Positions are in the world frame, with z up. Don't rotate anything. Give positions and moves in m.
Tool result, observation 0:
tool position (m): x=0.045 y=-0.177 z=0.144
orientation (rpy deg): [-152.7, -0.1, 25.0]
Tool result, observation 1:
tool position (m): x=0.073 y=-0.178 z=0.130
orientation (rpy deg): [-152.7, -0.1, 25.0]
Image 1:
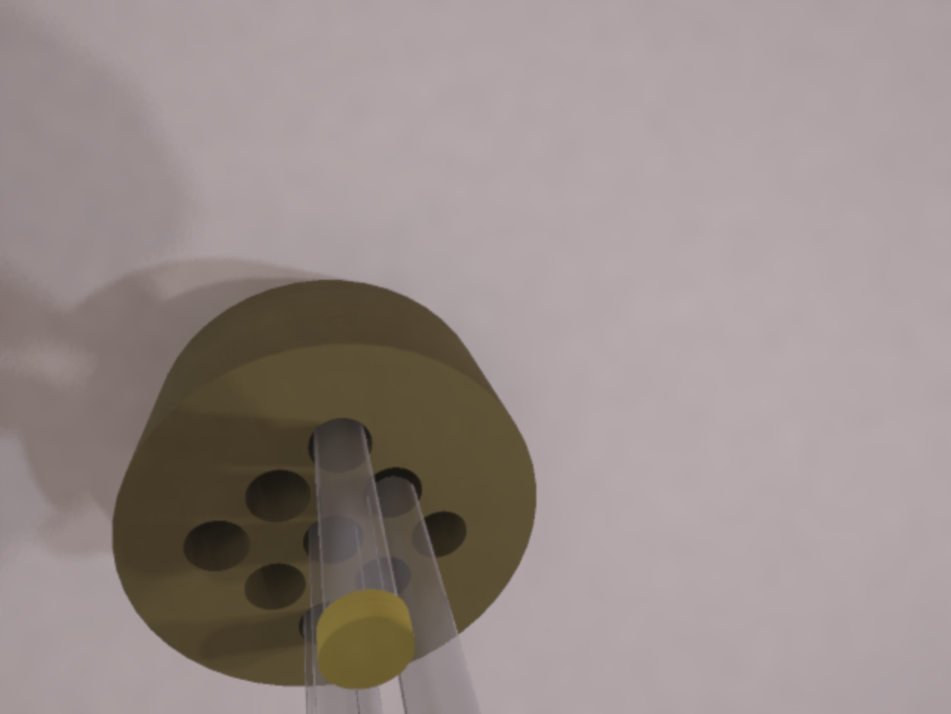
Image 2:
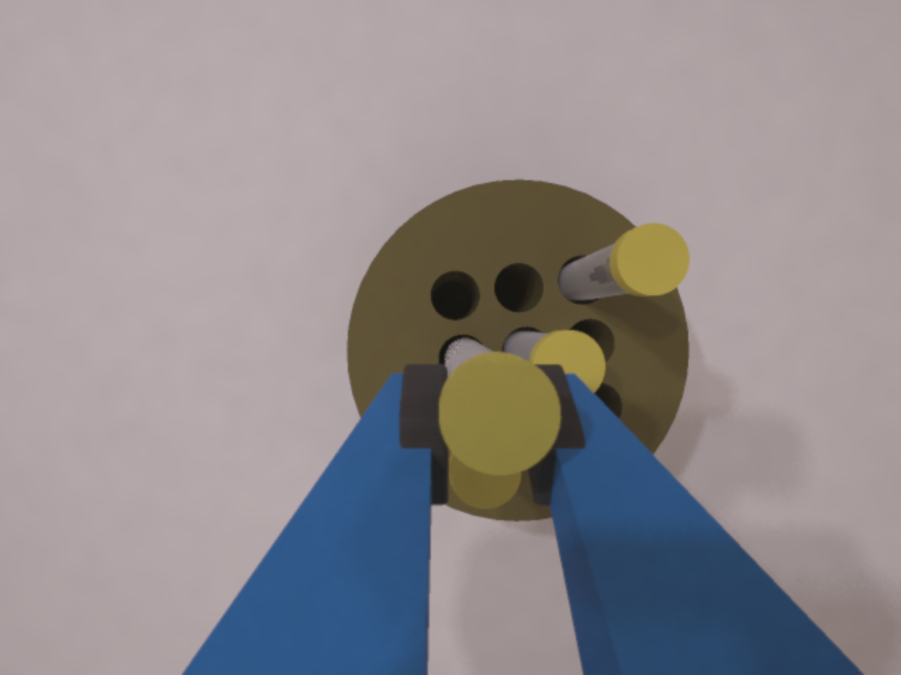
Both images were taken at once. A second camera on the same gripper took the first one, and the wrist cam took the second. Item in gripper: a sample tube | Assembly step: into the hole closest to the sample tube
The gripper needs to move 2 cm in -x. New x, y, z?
x=0.053 y=-0.178 z=0.130
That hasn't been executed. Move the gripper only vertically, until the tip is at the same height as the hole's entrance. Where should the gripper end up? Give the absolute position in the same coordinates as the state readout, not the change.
x=0.073 y=-0.178 z=0.130
